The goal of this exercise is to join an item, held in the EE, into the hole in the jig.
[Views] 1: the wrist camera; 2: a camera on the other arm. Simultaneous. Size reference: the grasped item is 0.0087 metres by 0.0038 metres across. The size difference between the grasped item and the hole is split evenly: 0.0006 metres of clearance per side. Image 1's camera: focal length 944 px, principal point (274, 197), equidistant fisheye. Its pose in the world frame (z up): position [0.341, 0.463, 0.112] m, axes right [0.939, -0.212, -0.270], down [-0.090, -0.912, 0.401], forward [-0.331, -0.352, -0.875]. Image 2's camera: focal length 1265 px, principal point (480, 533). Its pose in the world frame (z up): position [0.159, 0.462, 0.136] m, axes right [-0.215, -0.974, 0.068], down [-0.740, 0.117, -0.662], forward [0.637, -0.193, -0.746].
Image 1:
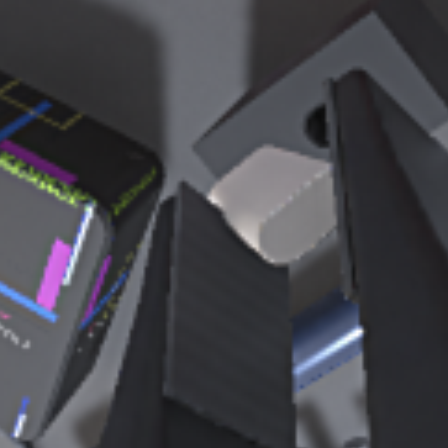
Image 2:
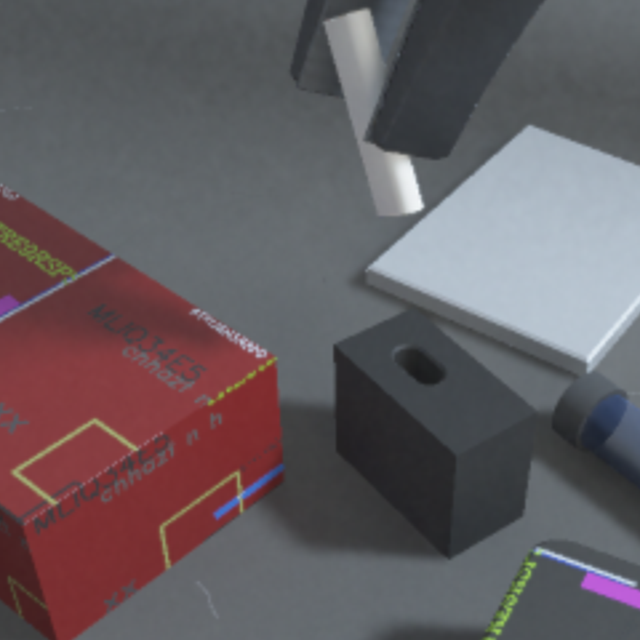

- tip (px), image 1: (248, 181)
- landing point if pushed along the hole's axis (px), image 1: (319, 88)
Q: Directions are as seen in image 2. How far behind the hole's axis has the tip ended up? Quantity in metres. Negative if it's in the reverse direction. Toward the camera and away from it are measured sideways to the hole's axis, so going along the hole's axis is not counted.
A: -0.0027
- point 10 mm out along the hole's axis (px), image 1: (322, 144)
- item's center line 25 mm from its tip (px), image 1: (305, 213)
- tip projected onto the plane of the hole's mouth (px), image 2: (396, 374)
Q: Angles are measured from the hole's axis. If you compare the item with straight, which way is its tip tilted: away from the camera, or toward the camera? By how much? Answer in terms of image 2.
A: Toward the camera, 27 degrees
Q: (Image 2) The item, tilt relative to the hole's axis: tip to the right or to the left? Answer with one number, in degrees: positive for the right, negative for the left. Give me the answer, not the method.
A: +18
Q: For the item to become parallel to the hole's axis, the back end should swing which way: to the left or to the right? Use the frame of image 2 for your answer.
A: right
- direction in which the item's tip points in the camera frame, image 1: [-0.19, -0.11, 0.98]
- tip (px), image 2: (400, 212)
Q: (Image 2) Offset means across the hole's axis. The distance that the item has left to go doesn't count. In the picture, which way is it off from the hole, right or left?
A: left
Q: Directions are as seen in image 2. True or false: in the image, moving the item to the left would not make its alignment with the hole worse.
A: False
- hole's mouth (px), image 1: (340, 116)
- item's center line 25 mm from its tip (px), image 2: (349, 27)
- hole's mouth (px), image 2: (418, 364)
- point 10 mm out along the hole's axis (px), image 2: (421, 314)
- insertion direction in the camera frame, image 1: [0.27, -0.40, 0.88]
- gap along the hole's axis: 0.0302 m
